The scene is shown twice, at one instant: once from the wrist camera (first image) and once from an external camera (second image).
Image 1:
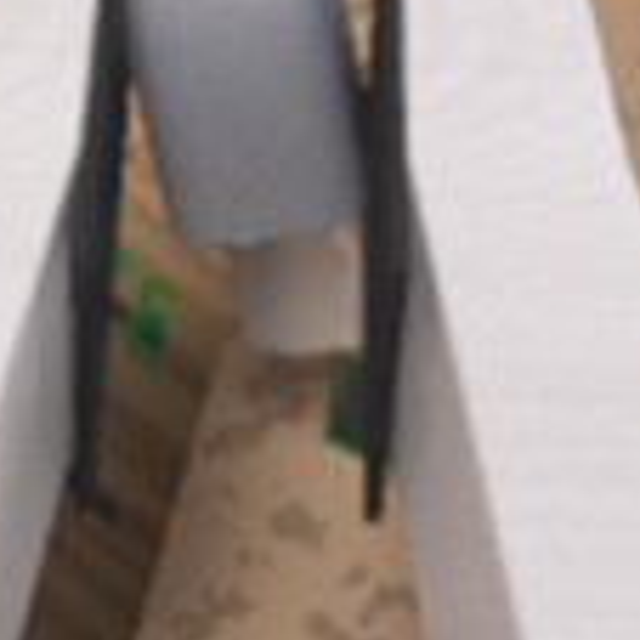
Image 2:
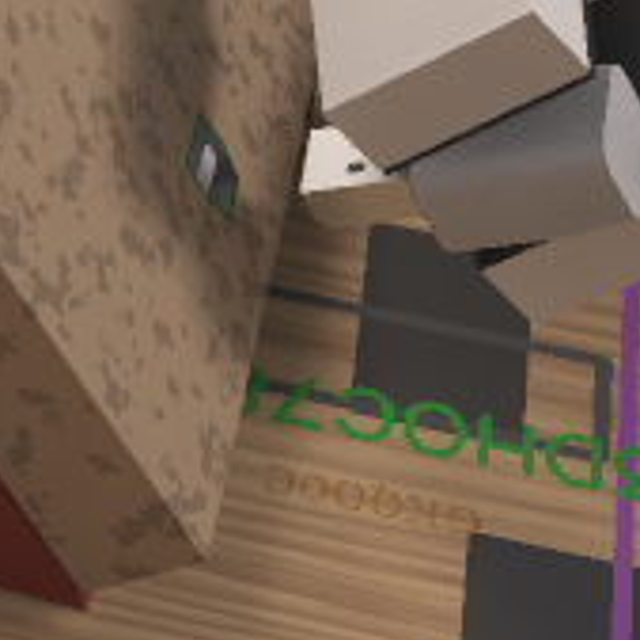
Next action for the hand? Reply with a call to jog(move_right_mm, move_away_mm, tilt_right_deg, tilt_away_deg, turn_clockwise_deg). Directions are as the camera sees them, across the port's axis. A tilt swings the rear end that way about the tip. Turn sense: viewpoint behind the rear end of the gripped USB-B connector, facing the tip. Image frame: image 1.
jog(5.5, -1.3, 7, -6, 11)
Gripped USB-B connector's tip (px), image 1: [304, 311]
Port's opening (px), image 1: [393, 408]
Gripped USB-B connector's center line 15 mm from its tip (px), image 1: [263, 131]
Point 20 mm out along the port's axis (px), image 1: [383, 196]
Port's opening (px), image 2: [213, 167]
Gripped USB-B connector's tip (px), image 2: [317, 184]
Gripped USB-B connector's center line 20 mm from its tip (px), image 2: [513, 157]
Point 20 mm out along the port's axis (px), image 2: [395, 108]
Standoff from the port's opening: 8.6 mm
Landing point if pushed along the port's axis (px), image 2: [241, 209]
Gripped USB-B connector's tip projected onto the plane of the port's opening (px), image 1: [311, 398]
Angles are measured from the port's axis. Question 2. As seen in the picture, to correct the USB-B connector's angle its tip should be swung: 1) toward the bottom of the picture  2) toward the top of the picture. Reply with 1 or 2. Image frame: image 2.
1
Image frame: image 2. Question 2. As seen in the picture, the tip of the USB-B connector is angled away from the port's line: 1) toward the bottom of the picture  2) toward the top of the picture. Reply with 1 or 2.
2
